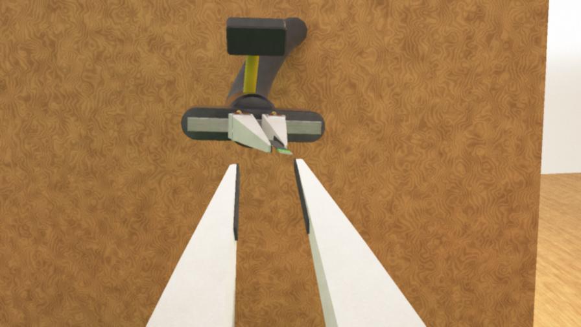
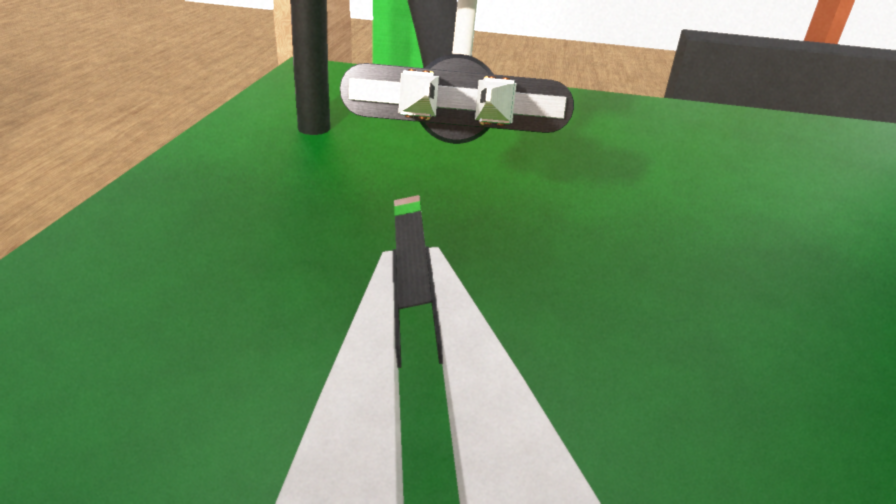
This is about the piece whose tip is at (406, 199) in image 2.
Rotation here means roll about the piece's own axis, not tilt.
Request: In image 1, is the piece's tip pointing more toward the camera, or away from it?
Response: toward
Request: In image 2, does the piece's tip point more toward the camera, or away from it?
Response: away
